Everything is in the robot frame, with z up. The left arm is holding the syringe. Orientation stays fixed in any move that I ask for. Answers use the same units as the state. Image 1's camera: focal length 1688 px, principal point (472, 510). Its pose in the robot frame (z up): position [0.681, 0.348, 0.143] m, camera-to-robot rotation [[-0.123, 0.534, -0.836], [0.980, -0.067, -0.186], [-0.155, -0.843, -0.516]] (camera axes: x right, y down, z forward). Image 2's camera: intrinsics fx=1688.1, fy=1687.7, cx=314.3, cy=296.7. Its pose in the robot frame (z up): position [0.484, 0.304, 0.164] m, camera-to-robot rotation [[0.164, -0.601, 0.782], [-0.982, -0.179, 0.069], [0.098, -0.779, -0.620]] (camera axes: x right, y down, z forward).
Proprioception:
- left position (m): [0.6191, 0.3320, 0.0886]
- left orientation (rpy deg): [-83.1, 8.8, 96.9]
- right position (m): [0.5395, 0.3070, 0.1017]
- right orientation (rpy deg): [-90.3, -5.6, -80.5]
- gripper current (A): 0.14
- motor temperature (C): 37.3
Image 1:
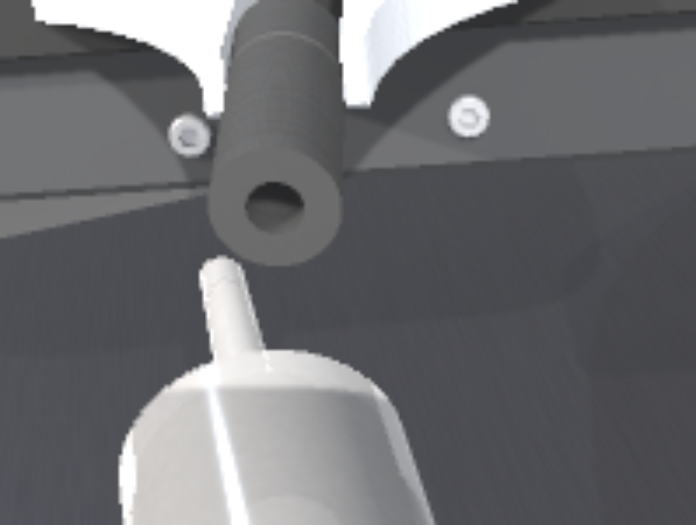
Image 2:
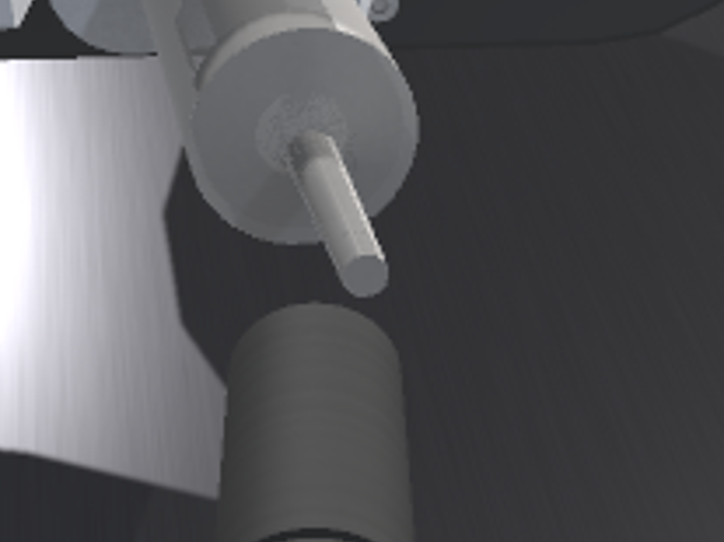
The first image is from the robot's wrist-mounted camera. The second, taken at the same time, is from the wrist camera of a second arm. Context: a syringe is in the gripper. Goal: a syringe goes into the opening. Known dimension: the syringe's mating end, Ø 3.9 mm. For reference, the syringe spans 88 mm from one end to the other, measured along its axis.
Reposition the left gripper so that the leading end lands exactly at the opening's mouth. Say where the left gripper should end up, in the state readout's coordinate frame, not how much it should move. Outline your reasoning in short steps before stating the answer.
Now at [0.6191, 0.3320, 0.0886]
Move by [-0.0113, 0.0015, 0.0004]
x: 0.6191 - 0.0113 = 0.6078
y: 0.3320 + 0.0015 = 0.3335
z: 0.0886 + 0.0004 = 0.0890
Answer: [0.6078, 0.3335, 0.0890]

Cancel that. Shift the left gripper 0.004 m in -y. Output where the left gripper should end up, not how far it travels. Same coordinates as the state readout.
[0.6191, 0.3280, 0.0886]
